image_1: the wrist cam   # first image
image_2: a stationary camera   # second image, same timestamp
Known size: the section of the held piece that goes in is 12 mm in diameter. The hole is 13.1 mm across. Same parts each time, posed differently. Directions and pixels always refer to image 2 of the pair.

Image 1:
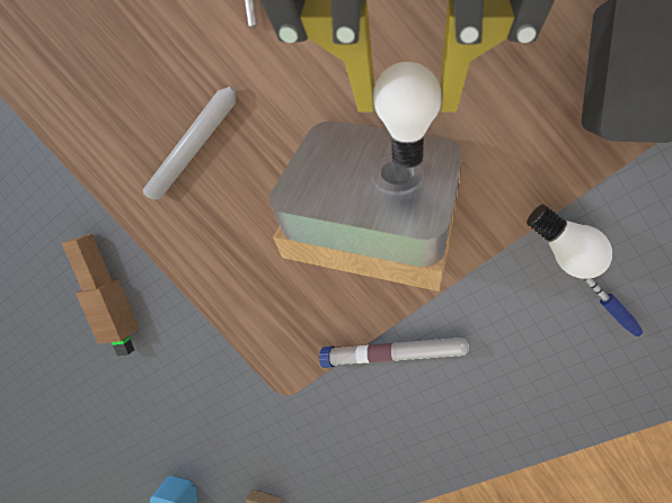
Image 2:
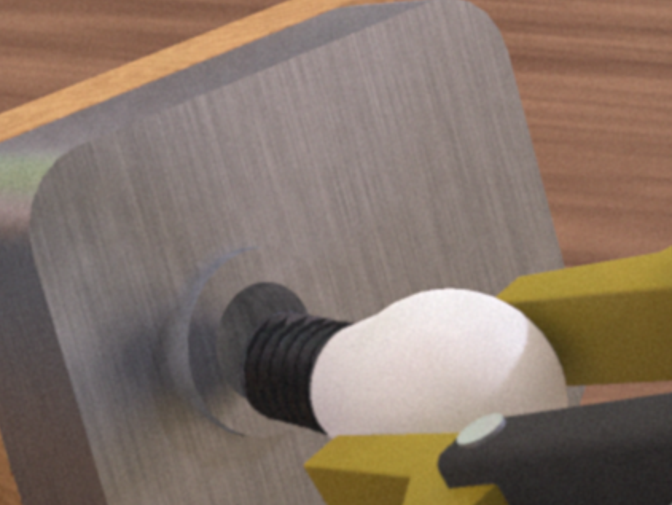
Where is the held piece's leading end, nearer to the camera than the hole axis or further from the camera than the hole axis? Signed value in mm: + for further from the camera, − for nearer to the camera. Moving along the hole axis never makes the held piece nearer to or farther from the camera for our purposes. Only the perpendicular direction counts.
-3.4
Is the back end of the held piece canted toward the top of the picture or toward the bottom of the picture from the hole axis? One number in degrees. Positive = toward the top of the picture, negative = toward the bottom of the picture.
-6

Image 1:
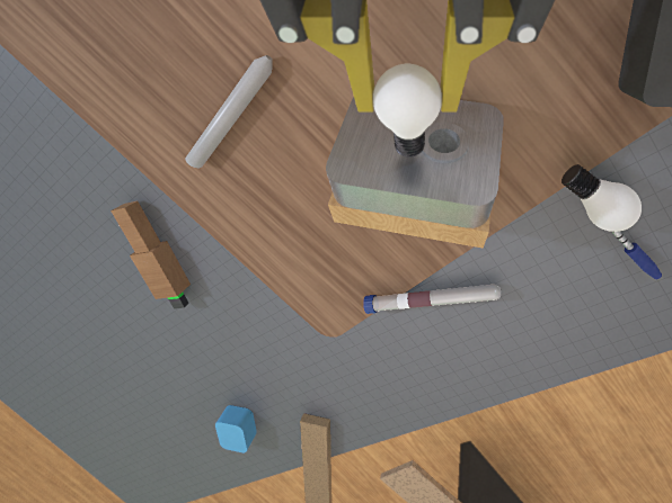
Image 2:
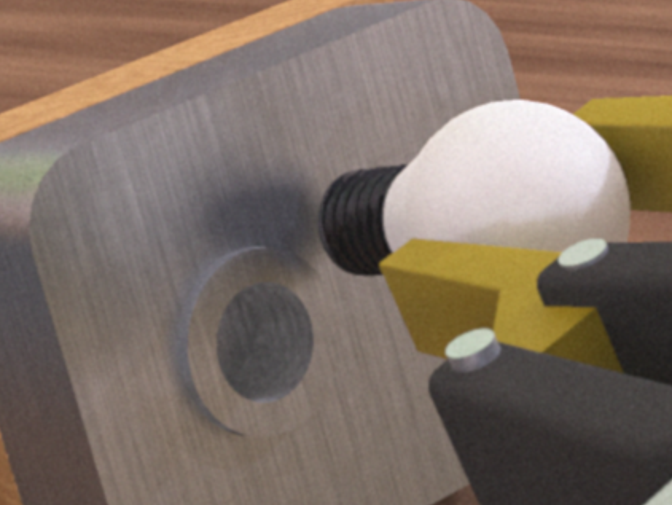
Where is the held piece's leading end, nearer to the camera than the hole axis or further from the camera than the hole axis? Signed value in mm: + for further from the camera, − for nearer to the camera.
8.0
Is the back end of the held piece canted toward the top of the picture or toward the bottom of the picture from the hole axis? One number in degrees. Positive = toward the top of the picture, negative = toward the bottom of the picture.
3

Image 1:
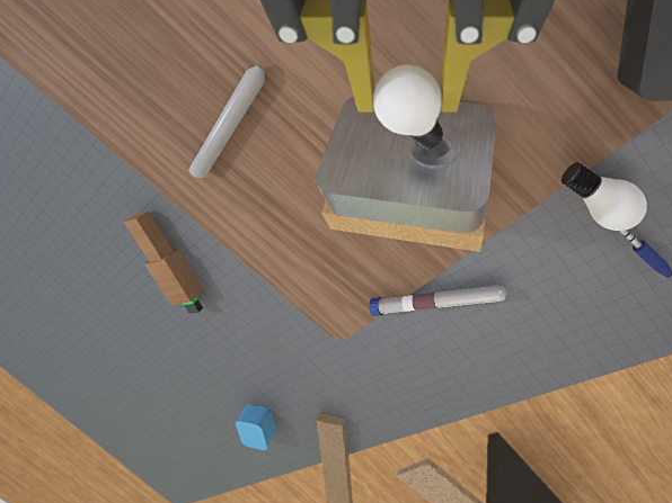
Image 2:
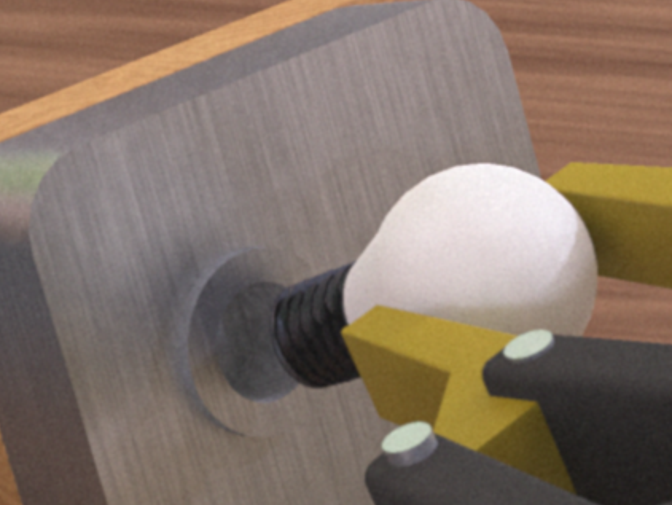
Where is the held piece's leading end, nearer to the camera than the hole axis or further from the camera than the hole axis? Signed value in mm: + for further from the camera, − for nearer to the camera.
1.8
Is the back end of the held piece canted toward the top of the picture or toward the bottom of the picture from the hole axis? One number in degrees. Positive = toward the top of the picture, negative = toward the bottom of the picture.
16

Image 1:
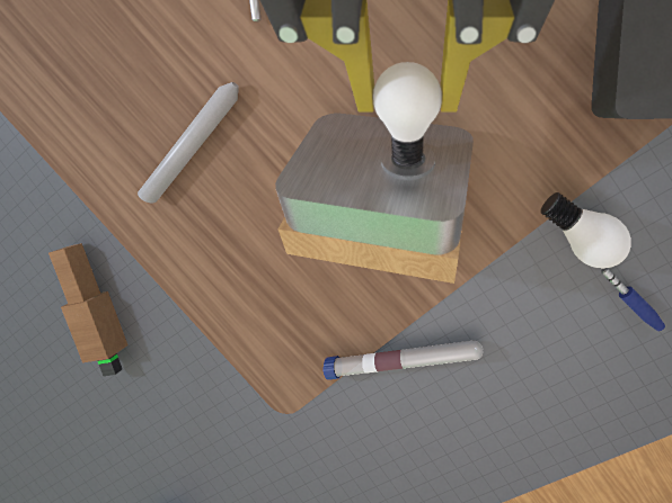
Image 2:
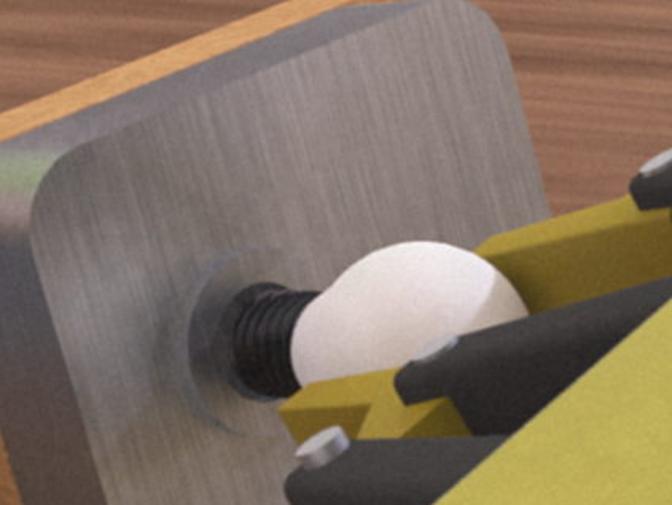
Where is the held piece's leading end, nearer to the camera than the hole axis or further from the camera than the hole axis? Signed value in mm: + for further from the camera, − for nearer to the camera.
0.4
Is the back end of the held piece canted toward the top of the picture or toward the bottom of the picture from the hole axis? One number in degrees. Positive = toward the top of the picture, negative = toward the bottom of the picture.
0

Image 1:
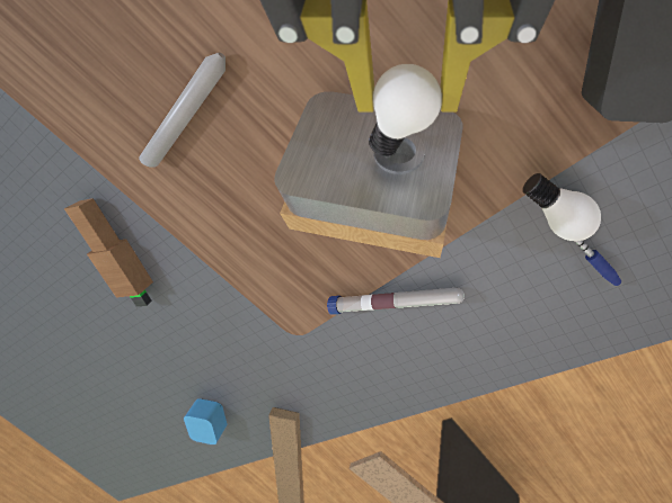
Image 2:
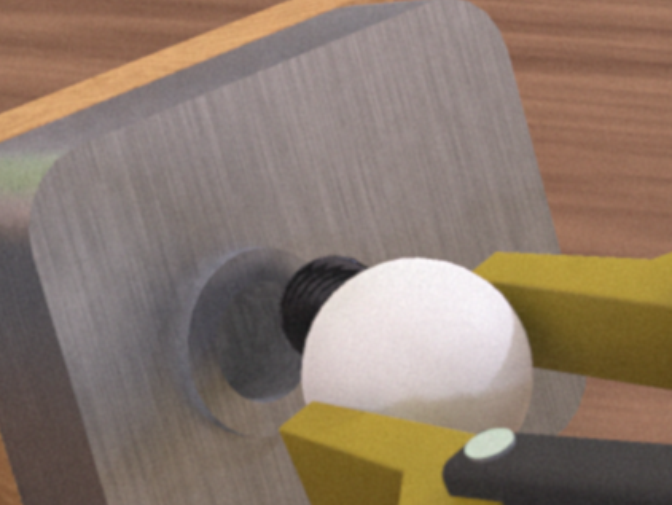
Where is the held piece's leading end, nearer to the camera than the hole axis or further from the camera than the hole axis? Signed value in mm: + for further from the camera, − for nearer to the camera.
4.8
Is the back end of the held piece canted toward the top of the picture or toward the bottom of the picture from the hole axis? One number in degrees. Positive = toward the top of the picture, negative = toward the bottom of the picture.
-14

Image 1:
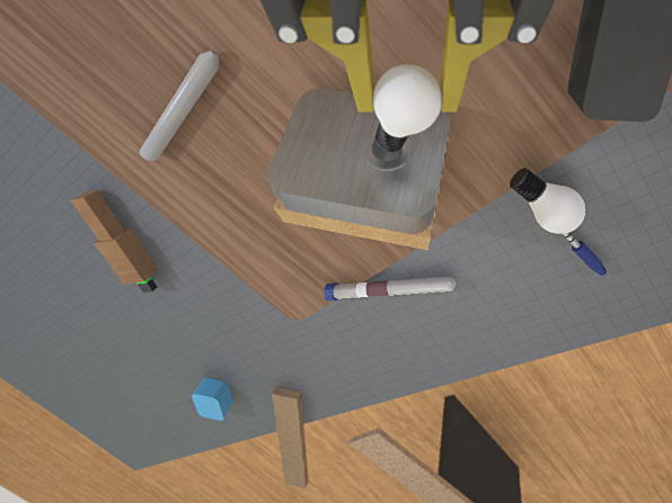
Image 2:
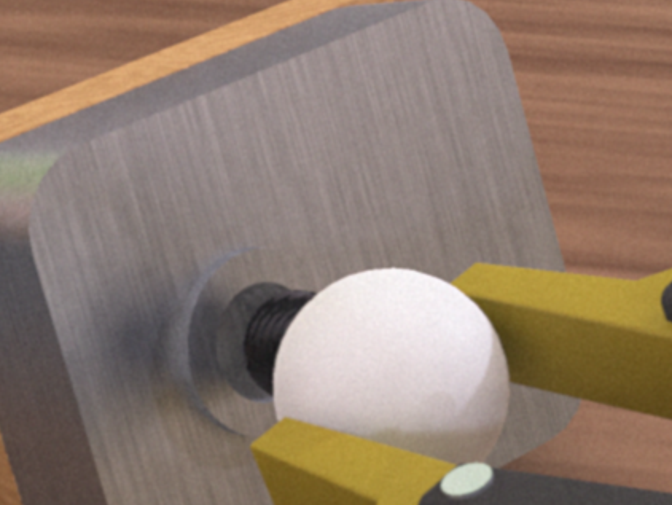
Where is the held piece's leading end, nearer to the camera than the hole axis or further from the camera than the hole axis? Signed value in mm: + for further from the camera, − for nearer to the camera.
-1.6
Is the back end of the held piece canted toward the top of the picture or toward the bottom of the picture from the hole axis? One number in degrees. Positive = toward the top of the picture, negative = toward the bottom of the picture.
-7
